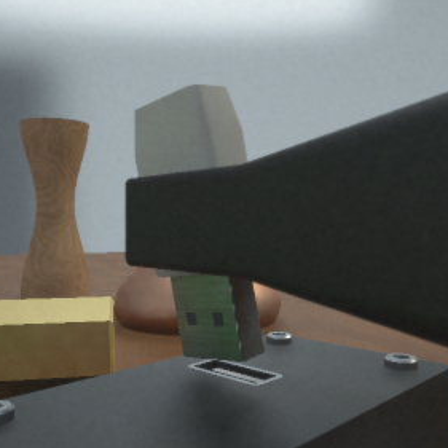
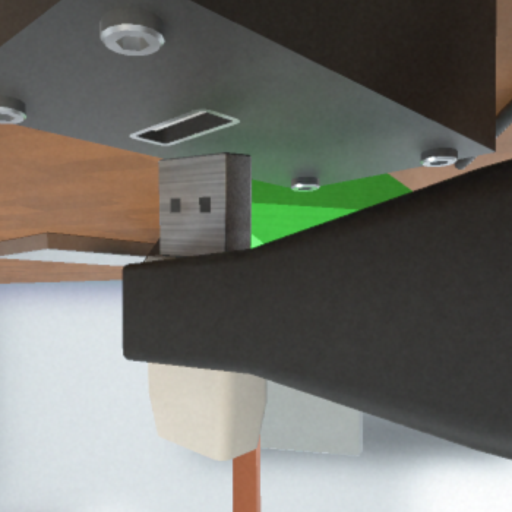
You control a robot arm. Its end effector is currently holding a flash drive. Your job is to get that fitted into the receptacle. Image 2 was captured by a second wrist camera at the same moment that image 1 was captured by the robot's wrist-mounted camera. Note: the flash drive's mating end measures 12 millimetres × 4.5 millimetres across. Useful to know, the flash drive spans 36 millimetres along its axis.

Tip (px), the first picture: (222, 355)
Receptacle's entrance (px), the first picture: (233, 371)
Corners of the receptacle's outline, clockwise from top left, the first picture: (192, 366), (215, 360), (278, 376), (255, 384)
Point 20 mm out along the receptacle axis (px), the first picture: (233, 231)
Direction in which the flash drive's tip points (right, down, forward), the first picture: [0.17, 0.99, 0.02]
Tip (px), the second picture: (203, 157)
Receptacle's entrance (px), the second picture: (182, 128)
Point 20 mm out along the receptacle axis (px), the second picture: (183, 299)
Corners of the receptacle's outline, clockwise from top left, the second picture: (134, 135), (202, 110), (234, 120), (165, 143)
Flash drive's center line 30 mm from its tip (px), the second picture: (205, 397)
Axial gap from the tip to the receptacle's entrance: 2.9 mm
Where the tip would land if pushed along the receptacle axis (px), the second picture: (203, 132)
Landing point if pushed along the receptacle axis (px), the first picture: (223, 375)
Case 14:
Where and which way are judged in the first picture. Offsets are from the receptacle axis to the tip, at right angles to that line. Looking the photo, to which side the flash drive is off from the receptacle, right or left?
Left
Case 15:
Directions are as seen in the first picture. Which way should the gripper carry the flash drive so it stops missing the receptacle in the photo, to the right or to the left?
It should carry it to the right.
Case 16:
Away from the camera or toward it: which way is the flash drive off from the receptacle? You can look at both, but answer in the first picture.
toward
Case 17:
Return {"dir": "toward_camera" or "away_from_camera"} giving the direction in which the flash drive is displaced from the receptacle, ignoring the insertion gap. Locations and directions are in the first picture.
{"dir": "toward_camera"}
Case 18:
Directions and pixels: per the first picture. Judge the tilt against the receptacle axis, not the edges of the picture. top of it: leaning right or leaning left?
left
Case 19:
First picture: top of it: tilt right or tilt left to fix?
right
